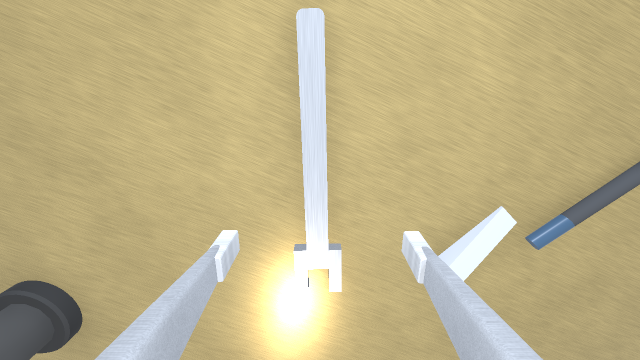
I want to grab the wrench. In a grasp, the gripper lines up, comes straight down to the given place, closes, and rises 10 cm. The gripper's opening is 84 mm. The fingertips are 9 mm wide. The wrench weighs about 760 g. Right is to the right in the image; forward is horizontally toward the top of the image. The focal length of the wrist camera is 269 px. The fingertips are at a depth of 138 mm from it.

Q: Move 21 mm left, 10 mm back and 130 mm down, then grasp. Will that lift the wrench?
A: Yes
